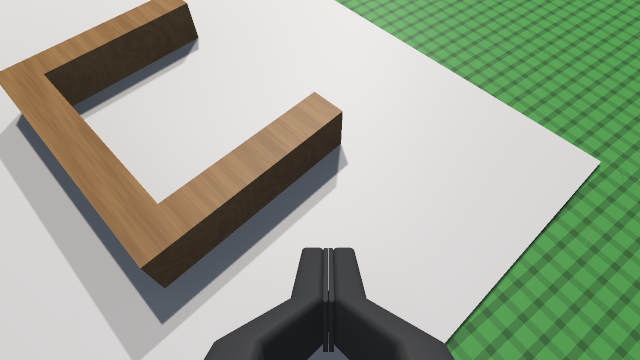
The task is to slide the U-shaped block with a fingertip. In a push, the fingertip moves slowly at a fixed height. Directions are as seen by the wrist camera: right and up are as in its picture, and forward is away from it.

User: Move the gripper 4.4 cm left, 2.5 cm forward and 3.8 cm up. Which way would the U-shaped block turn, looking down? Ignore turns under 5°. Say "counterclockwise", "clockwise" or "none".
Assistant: none

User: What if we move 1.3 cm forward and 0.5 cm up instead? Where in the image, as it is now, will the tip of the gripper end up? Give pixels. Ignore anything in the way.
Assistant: (327, 250)

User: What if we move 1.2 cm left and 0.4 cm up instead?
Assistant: (298, 260)
